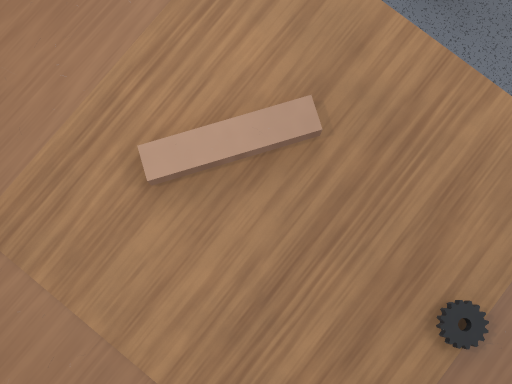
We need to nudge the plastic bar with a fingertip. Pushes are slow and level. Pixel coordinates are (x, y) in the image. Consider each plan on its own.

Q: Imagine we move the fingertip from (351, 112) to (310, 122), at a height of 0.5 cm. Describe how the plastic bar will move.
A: It slides along with almost no turn.

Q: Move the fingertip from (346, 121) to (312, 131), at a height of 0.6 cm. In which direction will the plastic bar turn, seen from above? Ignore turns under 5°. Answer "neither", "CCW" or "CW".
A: neither

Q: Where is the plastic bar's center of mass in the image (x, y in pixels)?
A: (230, 140)

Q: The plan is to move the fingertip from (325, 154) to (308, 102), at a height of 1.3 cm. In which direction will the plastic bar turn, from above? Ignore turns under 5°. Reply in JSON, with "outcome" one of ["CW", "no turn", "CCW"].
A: {"outcome": "CCW"}

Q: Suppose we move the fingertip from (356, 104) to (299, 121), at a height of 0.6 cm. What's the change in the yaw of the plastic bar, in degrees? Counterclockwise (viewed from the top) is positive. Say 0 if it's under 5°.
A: 0

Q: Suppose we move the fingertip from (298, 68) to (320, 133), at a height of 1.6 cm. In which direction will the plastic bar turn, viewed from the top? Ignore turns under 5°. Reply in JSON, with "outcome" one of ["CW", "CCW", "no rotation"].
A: {"outcome": "CW"}
